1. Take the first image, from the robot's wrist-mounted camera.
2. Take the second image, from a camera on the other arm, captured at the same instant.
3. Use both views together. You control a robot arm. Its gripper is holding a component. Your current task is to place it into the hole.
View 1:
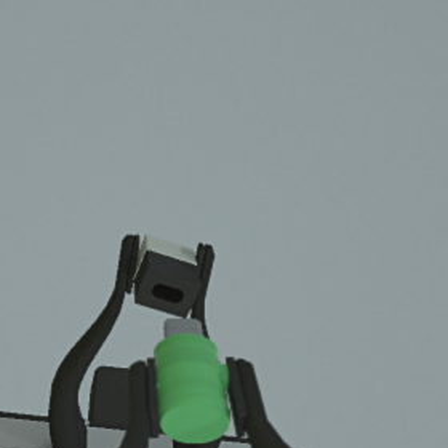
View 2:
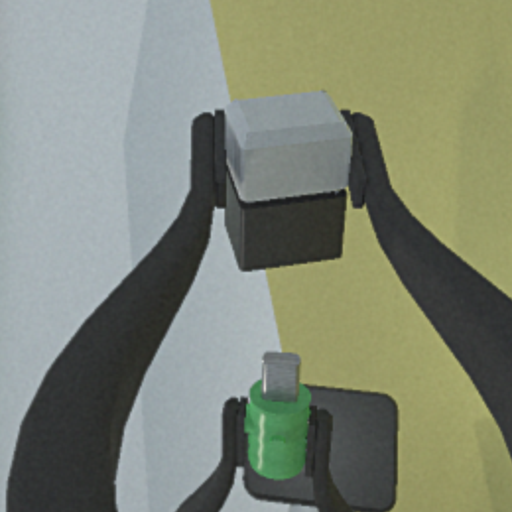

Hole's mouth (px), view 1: (167, 294)
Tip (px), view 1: (182, 325)
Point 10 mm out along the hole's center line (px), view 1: (169, 312)
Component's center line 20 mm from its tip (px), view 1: (189, 381)
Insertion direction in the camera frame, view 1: [0.00, -0.53, 0.85]
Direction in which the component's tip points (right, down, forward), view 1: [0.00, -0.53, 0.85]
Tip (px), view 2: (281, 358)
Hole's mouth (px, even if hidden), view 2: (282, 239)
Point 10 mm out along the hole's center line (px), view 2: (280, 287)
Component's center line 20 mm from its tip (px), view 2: (278, 424)
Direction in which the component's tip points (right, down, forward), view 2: [-0.01, -0.87, -0.50]
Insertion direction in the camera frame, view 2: [-0.01, -0.87, -0.50]
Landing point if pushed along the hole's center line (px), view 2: (291, 166)
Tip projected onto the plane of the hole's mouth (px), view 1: (169, 230)

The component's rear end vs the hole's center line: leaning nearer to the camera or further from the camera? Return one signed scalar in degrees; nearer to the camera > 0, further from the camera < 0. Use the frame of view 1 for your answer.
0

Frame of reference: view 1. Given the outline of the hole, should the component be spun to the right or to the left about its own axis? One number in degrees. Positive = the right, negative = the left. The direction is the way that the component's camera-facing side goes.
17

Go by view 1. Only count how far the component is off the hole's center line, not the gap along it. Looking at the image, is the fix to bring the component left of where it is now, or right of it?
The fix is to bring it left.

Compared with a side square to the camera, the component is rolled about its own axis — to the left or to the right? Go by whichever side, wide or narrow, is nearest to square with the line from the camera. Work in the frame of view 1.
Right

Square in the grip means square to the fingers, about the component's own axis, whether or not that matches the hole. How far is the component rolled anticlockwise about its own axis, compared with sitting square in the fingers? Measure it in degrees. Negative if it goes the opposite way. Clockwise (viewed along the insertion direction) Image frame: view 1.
-4

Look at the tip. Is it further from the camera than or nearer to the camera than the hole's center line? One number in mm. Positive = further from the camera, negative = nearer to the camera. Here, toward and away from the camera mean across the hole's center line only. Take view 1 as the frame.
-19.5

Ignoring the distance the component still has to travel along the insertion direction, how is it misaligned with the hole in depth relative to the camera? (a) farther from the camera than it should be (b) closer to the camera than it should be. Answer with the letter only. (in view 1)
b
